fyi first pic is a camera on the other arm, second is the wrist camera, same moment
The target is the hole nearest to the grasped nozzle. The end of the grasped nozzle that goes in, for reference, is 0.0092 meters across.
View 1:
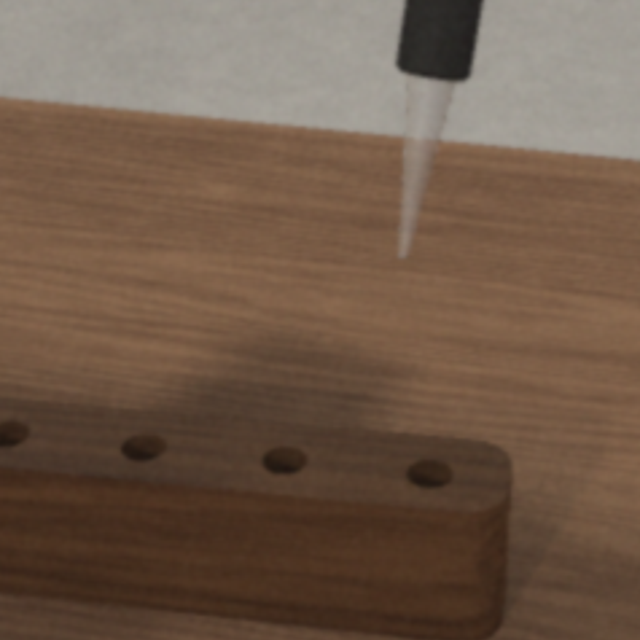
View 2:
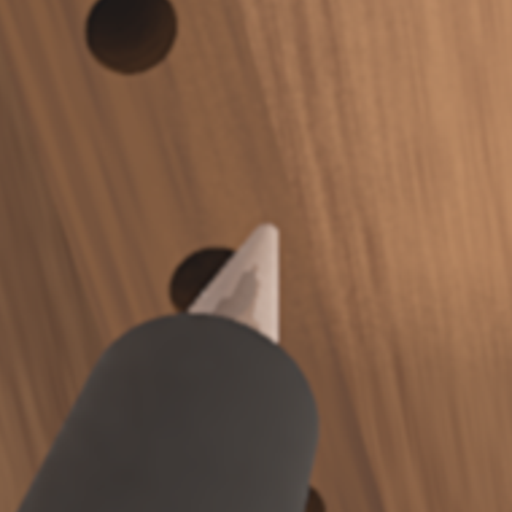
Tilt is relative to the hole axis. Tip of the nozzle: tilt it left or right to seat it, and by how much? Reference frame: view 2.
Left by 19°
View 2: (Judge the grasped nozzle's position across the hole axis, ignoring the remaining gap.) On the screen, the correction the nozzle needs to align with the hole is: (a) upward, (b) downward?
(a) upward
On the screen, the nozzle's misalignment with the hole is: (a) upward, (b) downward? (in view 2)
(b) downward
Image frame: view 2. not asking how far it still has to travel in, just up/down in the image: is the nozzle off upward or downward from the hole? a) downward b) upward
a
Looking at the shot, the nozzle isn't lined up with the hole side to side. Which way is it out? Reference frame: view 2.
Right
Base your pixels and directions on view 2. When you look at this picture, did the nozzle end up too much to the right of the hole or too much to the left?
right
